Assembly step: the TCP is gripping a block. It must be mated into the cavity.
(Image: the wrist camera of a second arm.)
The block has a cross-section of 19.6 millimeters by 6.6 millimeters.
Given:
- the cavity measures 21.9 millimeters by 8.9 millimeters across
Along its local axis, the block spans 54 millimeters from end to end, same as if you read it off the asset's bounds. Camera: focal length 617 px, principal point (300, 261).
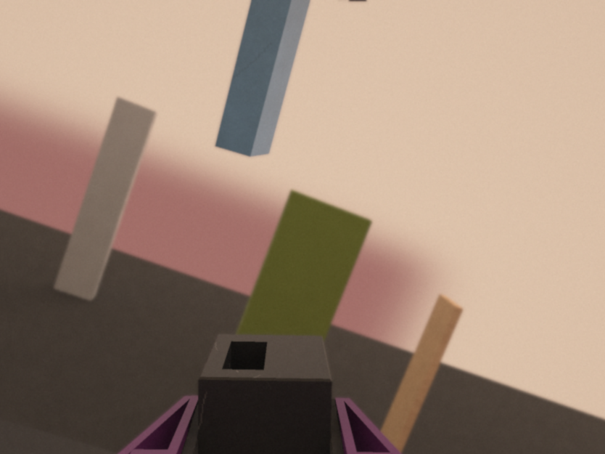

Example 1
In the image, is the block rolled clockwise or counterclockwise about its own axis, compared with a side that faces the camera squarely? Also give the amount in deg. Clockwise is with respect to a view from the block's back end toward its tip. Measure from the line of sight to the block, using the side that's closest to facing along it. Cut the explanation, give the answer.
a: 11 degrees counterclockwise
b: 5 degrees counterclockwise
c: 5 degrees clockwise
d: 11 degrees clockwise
d

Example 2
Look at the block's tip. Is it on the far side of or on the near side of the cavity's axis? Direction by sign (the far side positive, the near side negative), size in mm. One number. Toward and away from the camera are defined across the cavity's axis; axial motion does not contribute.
-17.0

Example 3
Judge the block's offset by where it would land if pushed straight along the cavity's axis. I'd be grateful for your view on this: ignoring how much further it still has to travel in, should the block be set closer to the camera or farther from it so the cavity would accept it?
farther

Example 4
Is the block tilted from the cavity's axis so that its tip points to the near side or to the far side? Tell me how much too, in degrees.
6 degrees to the far side

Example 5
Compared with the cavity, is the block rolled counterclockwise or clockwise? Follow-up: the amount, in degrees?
7 degrees clockwise
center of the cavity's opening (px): (246, 354)
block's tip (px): (244, 150)
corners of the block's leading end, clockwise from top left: (214, 146), (238, 145), (269, 154), (250, 157)
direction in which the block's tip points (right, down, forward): [-0.27, 0.94, 0.22]
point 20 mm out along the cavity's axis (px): (247, 267)
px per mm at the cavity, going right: 4.4
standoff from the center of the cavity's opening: 45.1 mm
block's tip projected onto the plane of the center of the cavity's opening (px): (241, 379)
